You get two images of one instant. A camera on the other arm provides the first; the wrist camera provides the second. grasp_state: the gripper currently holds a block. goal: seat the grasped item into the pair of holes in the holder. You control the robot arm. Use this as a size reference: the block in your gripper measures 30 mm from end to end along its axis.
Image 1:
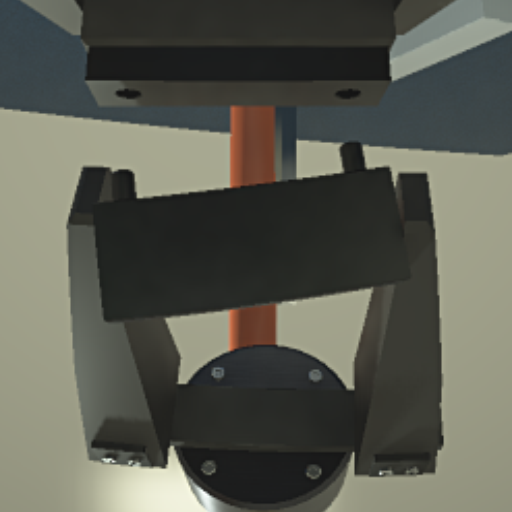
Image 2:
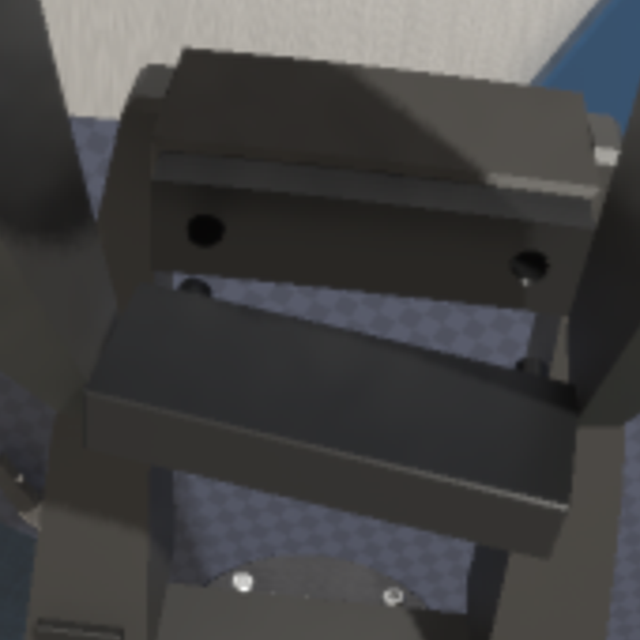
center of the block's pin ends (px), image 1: (237, 158)
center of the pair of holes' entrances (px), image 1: (238, 94)
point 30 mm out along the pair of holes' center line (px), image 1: (238, 235)
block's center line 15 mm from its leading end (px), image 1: (248, 231)
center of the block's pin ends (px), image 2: (363, 327)
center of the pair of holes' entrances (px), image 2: (368, 248)
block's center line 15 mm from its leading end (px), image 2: (342, 398)
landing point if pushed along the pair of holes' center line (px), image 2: (367, 264)
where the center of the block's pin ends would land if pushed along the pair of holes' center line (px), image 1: (237, 89)
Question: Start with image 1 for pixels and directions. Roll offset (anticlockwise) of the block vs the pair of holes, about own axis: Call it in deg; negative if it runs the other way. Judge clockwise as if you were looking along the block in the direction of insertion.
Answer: -3
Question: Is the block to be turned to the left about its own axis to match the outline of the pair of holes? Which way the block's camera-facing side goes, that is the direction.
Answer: yes
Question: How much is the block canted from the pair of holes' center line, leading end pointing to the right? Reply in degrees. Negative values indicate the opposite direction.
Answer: -8
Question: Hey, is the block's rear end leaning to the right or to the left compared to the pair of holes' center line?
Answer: right
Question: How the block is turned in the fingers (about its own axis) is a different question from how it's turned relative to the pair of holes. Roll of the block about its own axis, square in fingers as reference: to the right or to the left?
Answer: right
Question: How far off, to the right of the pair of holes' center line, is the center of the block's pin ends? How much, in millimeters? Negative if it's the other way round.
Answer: -0.2
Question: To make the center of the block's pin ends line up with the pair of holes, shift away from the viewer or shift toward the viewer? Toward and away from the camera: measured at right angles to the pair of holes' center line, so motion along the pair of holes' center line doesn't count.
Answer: away
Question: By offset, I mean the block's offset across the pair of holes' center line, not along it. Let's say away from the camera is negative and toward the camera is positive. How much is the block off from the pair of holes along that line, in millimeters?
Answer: +2.8 mm
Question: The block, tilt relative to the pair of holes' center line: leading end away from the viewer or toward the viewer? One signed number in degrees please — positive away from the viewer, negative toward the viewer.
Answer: 0
